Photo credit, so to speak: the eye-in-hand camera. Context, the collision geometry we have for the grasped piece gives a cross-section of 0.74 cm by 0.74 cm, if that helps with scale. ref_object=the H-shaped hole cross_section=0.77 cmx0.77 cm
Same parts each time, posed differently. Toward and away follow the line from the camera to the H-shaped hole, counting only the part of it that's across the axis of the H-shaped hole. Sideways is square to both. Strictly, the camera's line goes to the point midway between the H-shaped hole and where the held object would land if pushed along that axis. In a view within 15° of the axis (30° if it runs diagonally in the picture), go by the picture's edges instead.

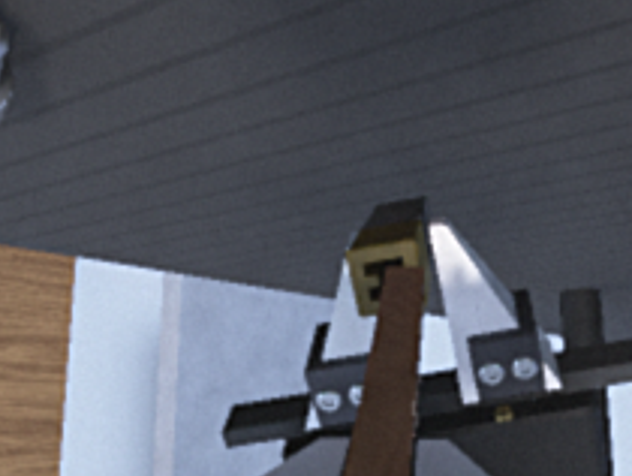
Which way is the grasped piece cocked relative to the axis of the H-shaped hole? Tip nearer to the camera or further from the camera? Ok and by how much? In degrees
Nearer, 6°
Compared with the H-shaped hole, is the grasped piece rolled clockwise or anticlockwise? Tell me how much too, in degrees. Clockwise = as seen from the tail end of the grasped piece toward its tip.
Clockwise, 11°
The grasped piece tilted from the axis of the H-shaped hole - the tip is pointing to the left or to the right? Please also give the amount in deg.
Left, 3°
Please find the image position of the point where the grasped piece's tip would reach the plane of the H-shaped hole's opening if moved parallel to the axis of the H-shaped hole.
(406, 283)
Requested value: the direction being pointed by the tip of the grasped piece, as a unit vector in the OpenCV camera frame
[-0.01, -0.32, 0.95]
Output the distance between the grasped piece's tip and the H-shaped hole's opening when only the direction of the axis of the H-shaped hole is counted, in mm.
1 mm

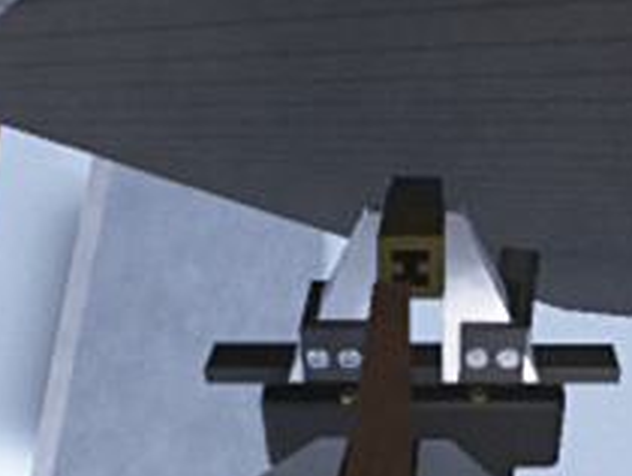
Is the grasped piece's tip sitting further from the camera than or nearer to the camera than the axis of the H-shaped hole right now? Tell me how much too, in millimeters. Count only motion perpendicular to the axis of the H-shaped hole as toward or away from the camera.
Further, 4 mm
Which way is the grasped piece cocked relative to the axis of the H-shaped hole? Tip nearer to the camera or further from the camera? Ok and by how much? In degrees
Further, 2°
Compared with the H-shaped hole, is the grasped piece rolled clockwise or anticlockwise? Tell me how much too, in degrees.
0°
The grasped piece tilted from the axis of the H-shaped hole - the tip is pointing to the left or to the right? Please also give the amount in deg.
Left, 1°
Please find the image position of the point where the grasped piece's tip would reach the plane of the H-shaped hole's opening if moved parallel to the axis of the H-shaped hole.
(393, 285)
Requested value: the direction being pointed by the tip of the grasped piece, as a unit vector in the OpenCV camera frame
[-0.06, -0.27, 0.96]
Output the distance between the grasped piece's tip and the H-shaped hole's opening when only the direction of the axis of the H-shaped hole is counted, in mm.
8 mm

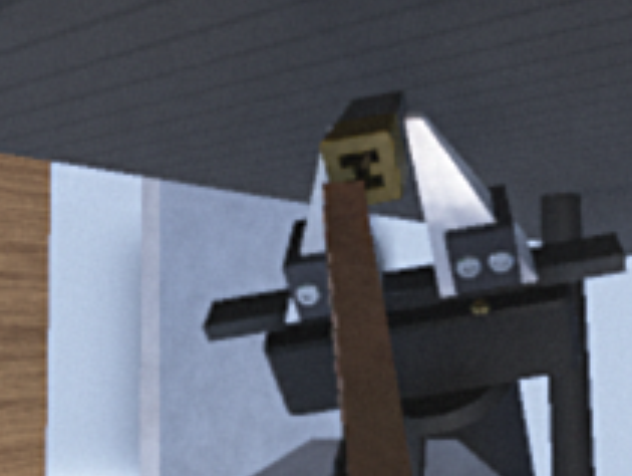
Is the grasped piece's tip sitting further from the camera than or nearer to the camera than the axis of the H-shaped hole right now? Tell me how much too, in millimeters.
Further, 3 mm
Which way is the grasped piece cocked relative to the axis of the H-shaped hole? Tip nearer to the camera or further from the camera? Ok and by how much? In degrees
Nearer, 15°
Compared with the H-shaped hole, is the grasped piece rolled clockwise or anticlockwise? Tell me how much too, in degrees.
Clockwise, 14°
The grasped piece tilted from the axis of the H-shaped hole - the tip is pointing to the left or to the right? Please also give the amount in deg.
Left, 18°
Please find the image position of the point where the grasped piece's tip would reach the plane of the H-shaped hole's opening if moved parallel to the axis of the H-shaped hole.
(350, 181)
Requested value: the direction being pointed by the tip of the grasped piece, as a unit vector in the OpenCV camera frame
[-0.19, -0.62, 0.76]
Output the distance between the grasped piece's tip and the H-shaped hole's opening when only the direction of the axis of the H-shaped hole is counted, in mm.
12 mm

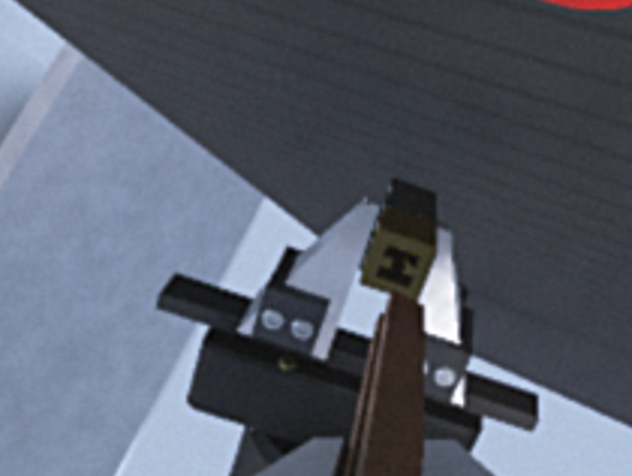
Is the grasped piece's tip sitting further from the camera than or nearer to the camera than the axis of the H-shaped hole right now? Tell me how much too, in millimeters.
Further, 3 mm
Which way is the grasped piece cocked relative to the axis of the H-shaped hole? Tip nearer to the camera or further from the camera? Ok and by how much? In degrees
Further, 4°
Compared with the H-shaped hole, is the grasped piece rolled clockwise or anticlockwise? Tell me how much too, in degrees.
Clockwise, 7°
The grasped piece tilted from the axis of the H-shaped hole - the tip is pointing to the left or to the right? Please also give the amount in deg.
0°
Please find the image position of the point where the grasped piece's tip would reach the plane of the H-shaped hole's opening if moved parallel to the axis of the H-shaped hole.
(404, 282)
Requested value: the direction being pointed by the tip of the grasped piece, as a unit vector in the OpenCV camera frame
[-0.03, -0.21, 0.98]
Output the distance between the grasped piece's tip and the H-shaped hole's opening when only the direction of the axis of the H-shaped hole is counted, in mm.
18 mm

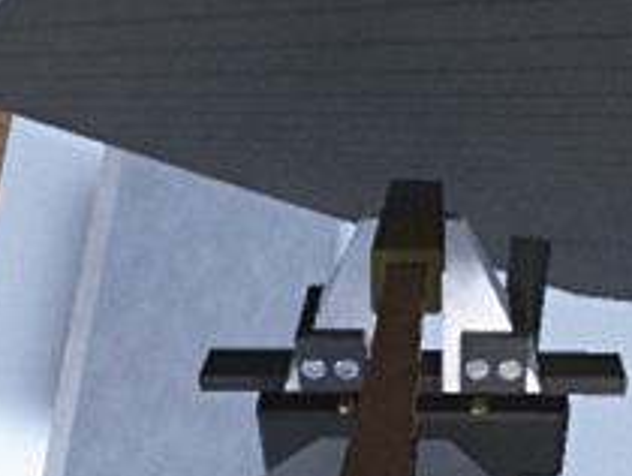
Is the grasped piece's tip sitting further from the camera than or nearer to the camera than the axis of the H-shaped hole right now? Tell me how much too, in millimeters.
0 mm
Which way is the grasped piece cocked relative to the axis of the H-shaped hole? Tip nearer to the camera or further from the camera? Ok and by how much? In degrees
0°
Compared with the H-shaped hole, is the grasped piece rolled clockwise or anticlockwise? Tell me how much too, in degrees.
0°
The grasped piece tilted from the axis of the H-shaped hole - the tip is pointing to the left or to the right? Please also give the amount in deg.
0°
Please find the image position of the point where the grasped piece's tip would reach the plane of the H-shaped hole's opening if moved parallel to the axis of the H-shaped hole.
(406, 282)
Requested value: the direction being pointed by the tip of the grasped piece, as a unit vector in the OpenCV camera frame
[-0.01, -0.32, 0.95]
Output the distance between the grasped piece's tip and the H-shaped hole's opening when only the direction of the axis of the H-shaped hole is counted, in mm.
1 mm

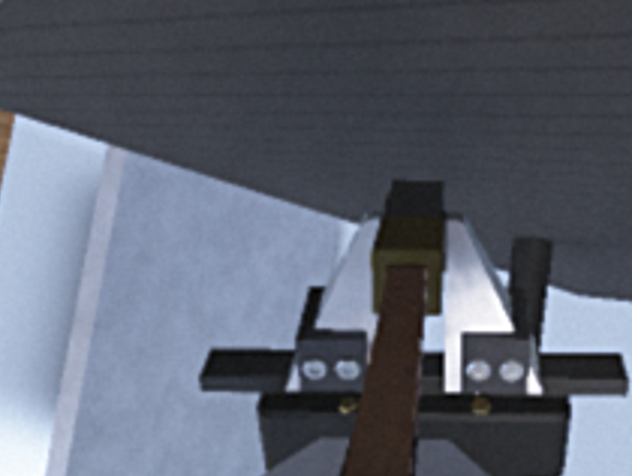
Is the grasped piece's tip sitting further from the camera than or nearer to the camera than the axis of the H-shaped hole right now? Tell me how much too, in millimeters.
0 mm
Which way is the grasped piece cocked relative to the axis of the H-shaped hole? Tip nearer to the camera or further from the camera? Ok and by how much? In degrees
0°
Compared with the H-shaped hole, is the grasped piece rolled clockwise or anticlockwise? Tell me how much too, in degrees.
0°
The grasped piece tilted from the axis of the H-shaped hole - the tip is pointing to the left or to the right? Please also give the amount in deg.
0°
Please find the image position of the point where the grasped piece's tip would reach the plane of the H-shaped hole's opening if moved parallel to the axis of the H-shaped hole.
(407, 283)
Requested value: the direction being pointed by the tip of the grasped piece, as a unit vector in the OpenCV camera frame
[-0.01, -0.32, 0.95]
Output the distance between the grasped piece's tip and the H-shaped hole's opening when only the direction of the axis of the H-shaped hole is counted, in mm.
0 mm

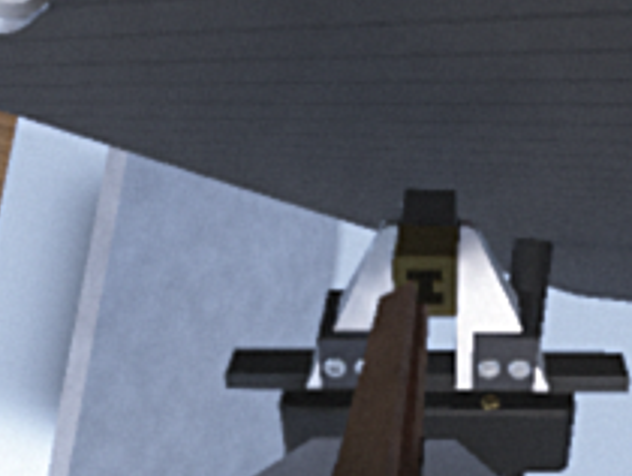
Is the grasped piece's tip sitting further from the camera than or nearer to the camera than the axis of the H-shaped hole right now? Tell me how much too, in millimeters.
Nearer, 1 mm
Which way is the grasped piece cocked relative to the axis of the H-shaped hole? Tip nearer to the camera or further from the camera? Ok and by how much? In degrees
Further, 4°
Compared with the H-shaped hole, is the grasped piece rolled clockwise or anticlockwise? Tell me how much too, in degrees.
Anticlockwise, 28°
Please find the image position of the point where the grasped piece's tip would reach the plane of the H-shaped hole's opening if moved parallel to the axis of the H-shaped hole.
(407, 282)
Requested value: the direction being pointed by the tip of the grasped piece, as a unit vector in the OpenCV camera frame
[-0.01, -0.25, 0.97]
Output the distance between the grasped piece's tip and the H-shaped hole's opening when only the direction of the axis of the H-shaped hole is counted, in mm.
11 mm

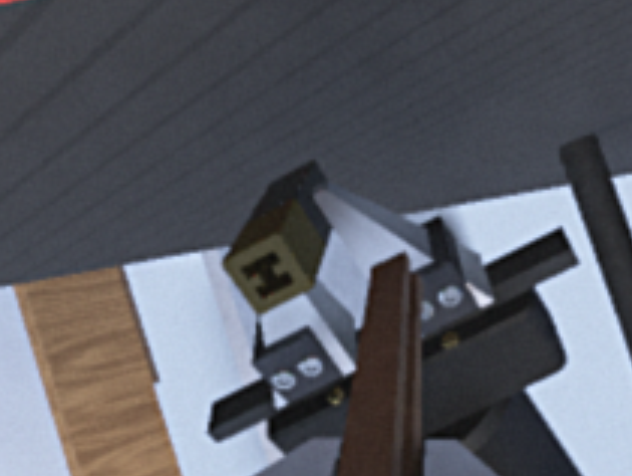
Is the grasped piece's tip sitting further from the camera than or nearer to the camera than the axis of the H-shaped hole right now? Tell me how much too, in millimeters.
Nearer, 10 mm
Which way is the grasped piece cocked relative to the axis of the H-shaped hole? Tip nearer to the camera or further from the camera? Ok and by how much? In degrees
0°
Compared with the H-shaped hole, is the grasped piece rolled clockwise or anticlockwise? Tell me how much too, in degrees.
Clockwise, 3°
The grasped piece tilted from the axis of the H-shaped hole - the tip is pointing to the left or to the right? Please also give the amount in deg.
0°
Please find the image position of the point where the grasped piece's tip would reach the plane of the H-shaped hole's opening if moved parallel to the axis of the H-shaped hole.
(397, 263)
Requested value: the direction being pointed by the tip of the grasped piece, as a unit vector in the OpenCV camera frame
[-0.04, -0.36, 0.93]
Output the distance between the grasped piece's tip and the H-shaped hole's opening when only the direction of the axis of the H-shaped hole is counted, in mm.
5 mm
